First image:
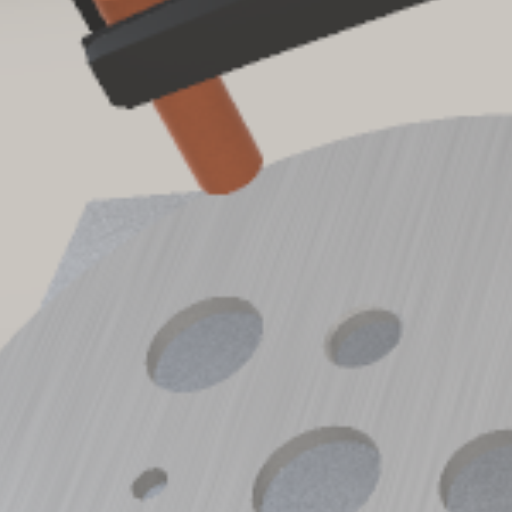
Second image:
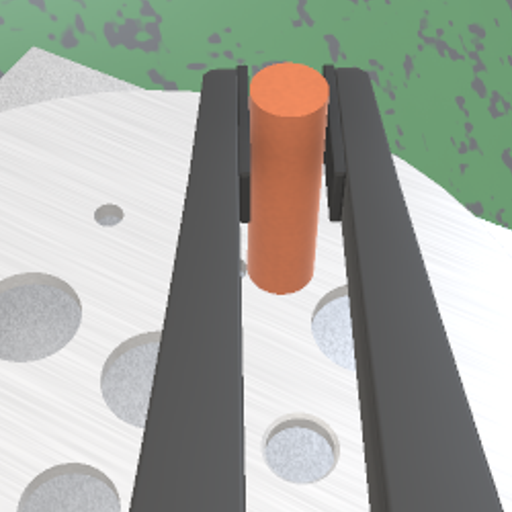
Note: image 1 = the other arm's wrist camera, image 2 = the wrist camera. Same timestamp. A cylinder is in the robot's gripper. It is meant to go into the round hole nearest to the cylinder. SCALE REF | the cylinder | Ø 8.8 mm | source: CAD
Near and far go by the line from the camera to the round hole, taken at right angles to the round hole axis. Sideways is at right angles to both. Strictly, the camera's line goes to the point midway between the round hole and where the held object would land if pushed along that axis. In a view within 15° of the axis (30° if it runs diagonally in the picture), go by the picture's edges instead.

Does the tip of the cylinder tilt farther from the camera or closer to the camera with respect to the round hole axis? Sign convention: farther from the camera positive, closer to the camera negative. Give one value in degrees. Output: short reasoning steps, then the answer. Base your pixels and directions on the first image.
If it were straight, the cylinder would be seen about 54° from end-on
It's seen about 53° from end-on
Its rear end leans 54 - 53 = 1° closer to the camera, so its tip points farther from the camera
Final answer: 1
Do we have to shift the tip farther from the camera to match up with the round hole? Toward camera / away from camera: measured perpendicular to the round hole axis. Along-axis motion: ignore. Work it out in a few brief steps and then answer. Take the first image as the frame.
The first image: tip at [230, 169], round hole at [363, 334]
The second image: tip at [280, 267], round hole at [300, 447]
Let g be the gap along the axis, d the offset away from the first image's camera, and s the offset to the right in the first image
s ≈ -5.0 mm
In the first image it looks 26.2 mm out along the axis: 0.75 g + 0.67 d + 0.01 s = 26.2
In the second image it looks -5.5 mm across the axis (right is positive): 0.96 d + 0.28 s = -5.5
Solving: g = 38.8 mm, d = -4.3 mm
Final answer: Yes
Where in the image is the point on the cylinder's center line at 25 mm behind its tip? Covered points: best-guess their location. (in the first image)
[147, 19]
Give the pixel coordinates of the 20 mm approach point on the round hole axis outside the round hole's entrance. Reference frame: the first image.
[310, 236]
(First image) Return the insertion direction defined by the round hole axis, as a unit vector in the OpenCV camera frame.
[0.33, 0.64, 0.69]
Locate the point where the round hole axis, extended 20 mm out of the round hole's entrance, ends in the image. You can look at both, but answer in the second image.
[309, 376]
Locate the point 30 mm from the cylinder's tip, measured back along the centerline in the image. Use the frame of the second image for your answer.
[288, 102]
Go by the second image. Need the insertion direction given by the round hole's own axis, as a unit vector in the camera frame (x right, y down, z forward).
[-0.01, 0.70, 0.71]
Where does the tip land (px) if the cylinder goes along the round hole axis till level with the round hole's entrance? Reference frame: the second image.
[268, 421]
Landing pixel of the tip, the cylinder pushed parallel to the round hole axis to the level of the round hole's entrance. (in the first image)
[341, 370]
